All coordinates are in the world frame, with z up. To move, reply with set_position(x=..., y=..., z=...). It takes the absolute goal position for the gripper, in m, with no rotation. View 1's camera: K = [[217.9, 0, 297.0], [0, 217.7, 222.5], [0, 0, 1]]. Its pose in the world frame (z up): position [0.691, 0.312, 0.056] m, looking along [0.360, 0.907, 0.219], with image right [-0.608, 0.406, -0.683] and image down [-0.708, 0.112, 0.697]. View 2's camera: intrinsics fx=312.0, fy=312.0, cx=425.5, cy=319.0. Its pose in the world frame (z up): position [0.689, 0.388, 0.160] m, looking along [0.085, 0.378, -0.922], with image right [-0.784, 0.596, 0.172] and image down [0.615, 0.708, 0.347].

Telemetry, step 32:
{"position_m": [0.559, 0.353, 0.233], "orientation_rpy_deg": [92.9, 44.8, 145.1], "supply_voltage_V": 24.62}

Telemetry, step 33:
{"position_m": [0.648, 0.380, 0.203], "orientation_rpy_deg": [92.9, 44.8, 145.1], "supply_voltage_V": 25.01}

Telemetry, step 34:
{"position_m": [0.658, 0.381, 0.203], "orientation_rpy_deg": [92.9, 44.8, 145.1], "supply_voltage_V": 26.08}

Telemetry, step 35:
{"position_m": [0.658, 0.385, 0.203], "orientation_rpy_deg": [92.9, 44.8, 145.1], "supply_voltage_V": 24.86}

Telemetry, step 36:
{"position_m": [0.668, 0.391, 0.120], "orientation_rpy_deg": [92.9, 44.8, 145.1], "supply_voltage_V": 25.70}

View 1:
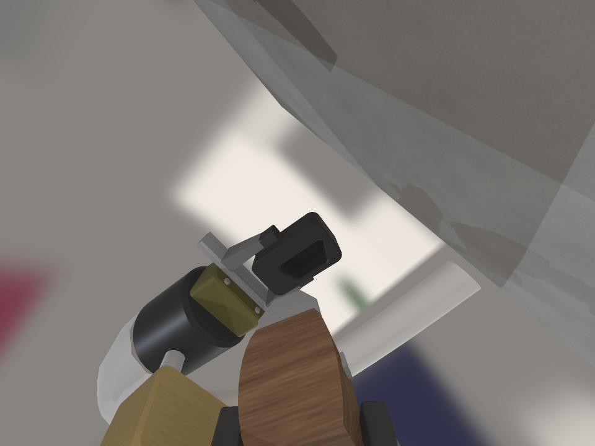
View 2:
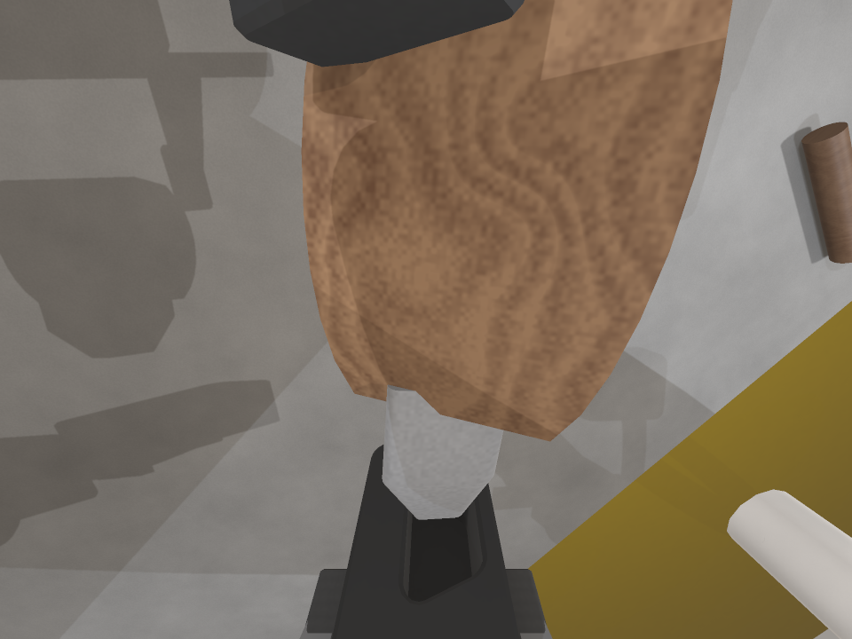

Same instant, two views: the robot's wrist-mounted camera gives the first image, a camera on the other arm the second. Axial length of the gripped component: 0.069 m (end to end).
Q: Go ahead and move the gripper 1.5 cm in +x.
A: set_position(x=0.683, y=0.391, z=0.120)

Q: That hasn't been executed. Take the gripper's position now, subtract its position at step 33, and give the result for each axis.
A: [0.020, 0.011, -0.083]
